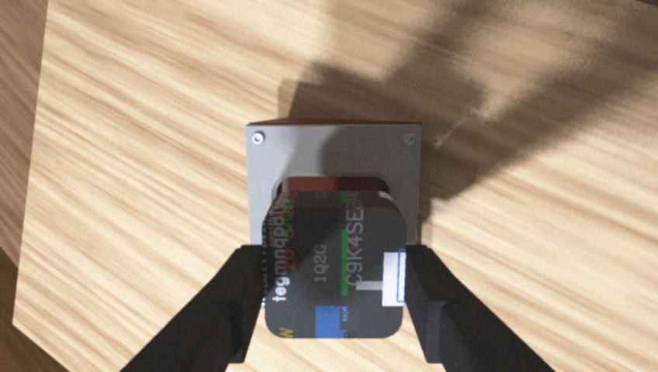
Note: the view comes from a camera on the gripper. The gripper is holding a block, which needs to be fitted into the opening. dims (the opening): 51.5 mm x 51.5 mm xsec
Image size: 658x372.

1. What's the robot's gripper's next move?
It's lined up and straight, so push it straight in.
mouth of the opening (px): (333, 232)
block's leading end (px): (333, 251)
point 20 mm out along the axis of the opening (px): (333, 248)
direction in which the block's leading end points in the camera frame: [0.00, -0.23, 0.97]
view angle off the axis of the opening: 19°
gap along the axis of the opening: 24 mm
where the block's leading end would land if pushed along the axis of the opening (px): (332, 231)
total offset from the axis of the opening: 0 mm
